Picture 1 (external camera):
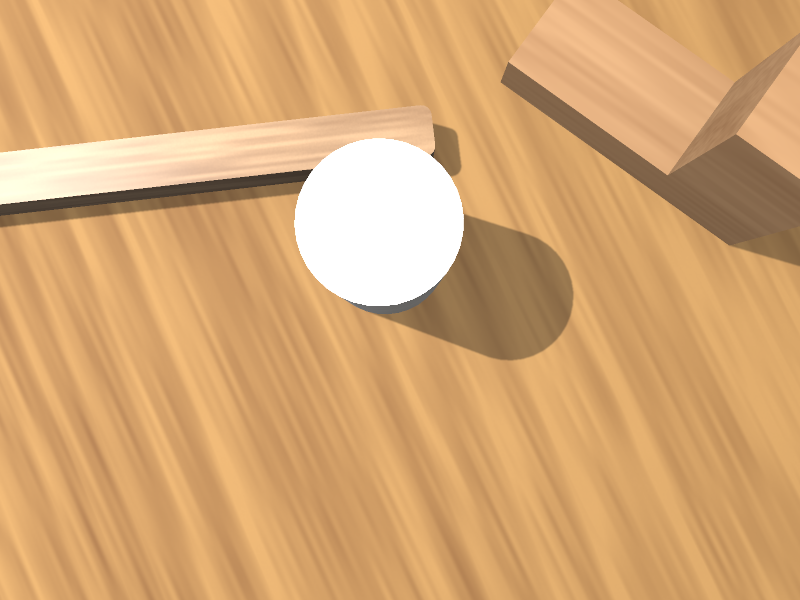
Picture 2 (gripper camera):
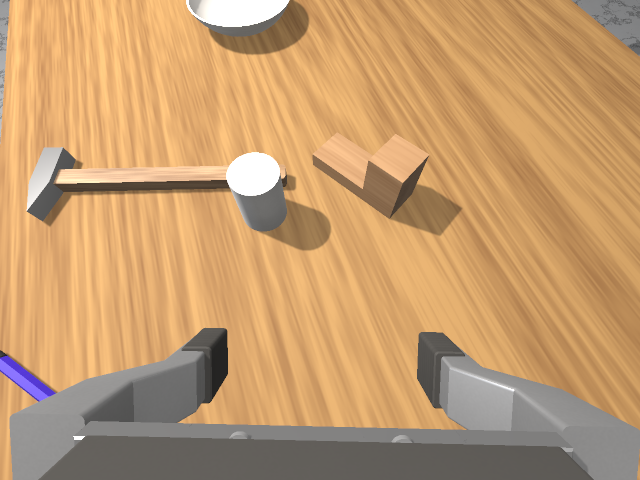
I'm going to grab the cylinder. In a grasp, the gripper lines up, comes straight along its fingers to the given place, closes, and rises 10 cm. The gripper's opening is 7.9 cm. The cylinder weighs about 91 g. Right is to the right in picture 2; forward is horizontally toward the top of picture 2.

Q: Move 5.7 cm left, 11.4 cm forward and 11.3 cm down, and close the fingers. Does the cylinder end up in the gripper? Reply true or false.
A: false
